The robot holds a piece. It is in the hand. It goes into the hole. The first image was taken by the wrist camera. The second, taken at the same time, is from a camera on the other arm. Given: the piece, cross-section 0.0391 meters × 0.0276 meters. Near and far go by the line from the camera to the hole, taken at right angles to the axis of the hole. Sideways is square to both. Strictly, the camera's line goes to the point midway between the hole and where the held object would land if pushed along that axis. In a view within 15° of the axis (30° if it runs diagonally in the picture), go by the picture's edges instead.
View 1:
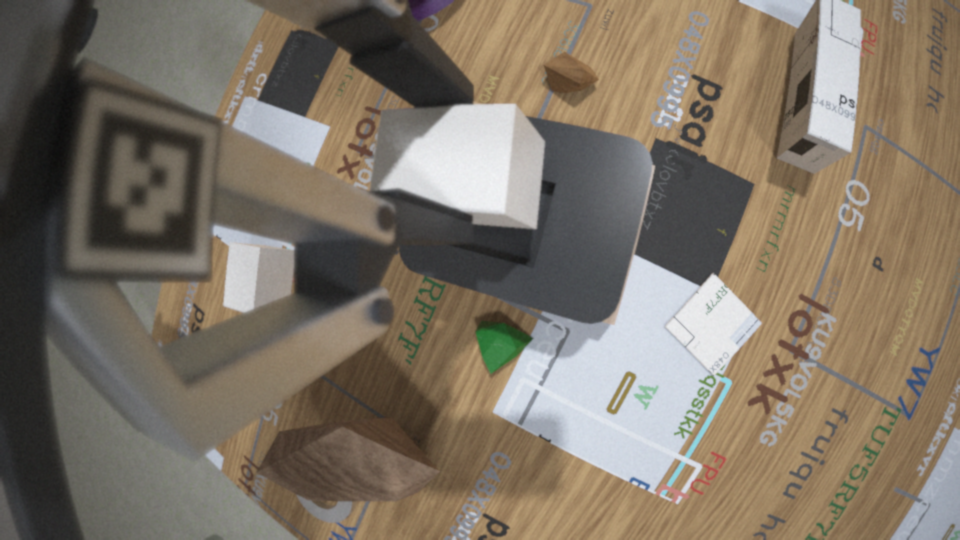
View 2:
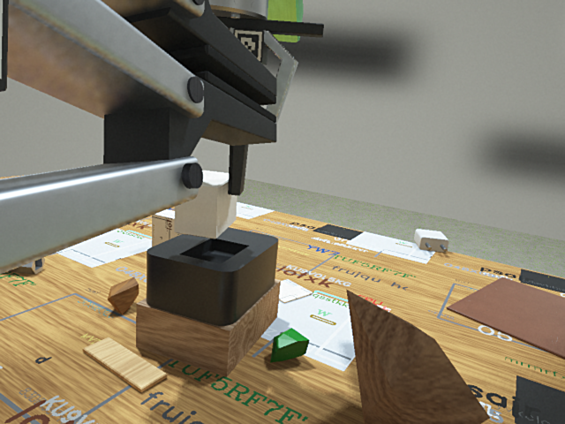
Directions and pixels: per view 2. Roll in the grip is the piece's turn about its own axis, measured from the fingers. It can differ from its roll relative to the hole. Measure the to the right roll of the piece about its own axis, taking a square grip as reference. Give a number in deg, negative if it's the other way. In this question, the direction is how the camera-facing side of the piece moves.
-7
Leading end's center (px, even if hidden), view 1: (482, 182)
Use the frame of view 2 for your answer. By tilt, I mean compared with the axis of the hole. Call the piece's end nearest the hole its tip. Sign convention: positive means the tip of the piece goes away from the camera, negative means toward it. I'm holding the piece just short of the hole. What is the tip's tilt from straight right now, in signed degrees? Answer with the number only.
3
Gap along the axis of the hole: 15 mm
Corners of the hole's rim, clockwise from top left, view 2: (178, 254), (212, 237), (249, 245), (220, 264)
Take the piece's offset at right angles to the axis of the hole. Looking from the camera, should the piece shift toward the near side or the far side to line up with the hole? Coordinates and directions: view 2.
Near side
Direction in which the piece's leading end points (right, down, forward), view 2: [-0.08, 0.95, 0.30]
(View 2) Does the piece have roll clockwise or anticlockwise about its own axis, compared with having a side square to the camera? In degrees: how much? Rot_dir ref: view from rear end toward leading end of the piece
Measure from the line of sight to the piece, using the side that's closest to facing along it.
22 degrees clockwise
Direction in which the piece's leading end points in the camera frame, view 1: [0.35, 0.02, 0.93]
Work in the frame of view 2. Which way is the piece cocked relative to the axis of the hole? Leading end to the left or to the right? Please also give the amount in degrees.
1 degree right
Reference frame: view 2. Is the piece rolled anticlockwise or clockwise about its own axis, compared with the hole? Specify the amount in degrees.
9 degrees anticlockwise
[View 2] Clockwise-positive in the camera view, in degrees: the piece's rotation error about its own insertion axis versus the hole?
-9°
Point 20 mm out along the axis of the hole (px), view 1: (470, 202)
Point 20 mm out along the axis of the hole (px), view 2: (217, 220)
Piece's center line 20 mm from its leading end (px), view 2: (207, 197)
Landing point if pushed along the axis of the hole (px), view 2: (206, 247)
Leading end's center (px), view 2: (207, 226)
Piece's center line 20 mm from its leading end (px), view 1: (457, 167)
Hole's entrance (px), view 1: (488, 211)
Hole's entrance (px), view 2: (216, 249)
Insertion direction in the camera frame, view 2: [-0.09, 0.97, 0.24]
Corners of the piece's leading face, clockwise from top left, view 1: (434, 143), (542, 144), (534, 226), (425, 218)
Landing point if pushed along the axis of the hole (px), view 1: (494, 190)
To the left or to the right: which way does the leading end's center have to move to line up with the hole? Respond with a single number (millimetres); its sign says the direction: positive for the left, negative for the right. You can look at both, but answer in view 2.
-7
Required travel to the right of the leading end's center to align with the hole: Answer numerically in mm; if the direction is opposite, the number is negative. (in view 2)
7
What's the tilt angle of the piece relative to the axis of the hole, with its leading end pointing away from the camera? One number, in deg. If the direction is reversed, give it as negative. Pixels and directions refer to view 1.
-3
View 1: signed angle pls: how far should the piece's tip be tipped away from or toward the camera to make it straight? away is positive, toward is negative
+3°
